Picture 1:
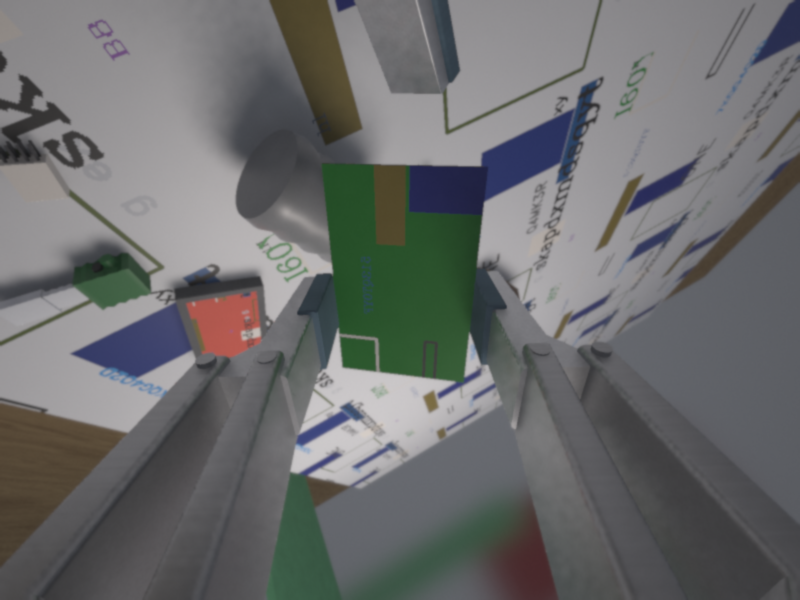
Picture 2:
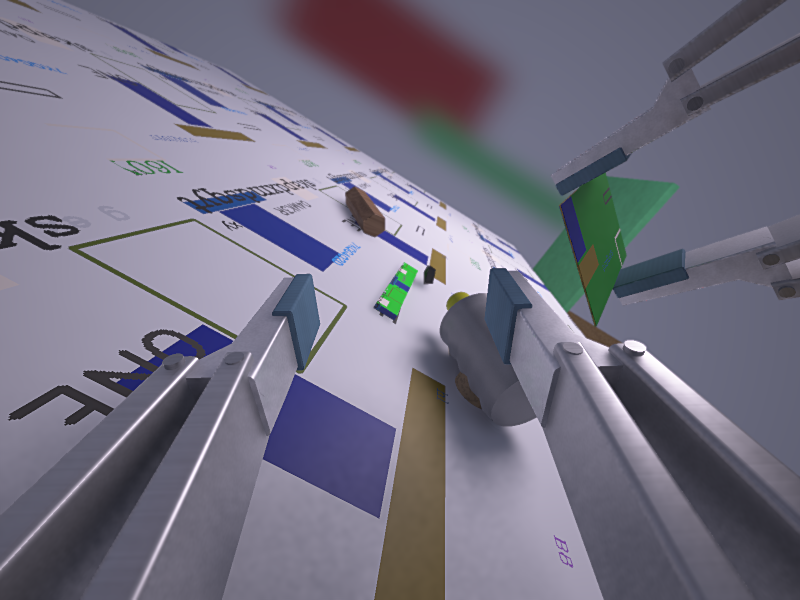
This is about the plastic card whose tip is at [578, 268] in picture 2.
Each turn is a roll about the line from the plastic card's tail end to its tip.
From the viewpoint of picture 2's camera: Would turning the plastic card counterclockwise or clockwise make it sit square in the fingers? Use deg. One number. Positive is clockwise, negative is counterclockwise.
-11
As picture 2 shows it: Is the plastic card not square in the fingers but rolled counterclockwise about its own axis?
No
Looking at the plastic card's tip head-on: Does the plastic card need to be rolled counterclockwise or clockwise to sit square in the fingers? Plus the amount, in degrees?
11 degrees counterclockwise
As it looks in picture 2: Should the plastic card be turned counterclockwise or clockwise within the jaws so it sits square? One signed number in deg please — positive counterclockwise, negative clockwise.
+11
